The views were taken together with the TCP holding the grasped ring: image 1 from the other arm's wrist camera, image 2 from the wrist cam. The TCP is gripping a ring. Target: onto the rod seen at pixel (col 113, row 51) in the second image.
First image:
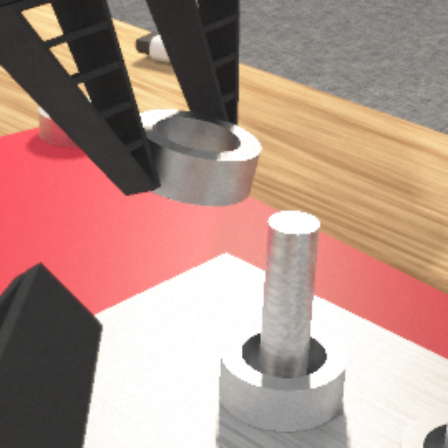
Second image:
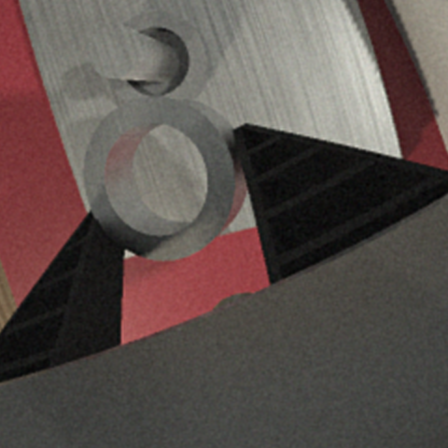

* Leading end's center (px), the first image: [188, 178]
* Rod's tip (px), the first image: [294, 222]
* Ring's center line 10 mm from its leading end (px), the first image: [196, 143]
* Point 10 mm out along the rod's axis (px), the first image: [296, 185]
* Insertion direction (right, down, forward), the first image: [-0.07, 0.93, 0.37]
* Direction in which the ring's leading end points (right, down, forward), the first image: [-0.25, 0.92, 0.31]
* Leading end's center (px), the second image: [176, 172]
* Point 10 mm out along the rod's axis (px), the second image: [97, 47]
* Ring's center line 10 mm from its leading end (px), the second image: [158, 178]
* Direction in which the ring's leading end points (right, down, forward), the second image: [0.40, -0.12, 0.91]
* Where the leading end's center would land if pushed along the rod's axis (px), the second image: [179, 170]
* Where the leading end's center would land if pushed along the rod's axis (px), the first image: [187, 189]
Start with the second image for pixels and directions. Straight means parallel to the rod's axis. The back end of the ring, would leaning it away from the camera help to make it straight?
No
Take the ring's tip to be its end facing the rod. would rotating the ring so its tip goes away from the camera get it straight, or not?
yes
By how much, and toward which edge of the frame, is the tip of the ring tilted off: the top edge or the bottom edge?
5° toward the bottom edge
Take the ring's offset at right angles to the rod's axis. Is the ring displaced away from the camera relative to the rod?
No
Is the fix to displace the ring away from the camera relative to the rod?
Yes
